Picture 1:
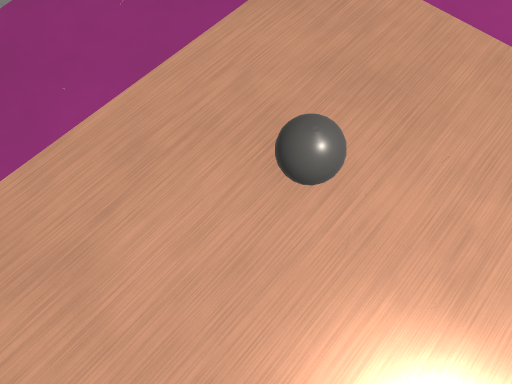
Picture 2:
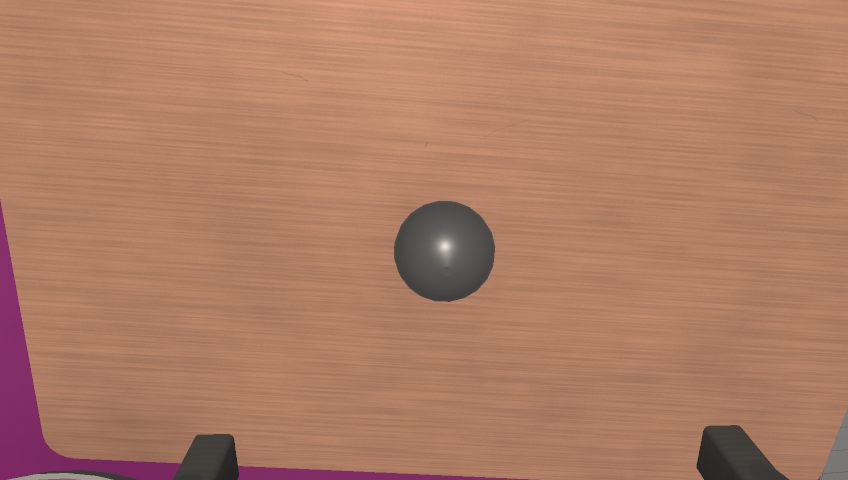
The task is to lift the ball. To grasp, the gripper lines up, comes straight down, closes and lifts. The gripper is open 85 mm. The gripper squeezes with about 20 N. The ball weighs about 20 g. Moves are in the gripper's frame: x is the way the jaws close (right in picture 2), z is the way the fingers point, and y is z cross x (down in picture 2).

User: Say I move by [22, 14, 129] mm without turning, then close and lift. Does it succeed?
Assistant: Yes.

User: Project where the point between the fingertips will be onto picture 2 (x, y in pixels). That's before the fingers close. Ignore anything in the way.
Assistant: [493, 259]
